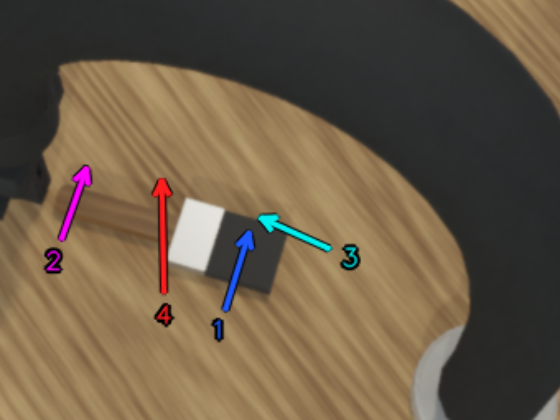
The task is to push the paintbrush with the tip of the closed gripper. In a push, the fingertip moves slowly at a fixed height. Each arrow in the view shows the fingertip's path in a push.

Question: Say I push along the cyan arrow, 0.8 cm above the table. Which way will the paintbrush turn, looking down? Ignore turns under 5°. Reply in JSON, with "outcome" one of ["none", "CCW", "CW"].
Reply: {"outcome": "CCW"}
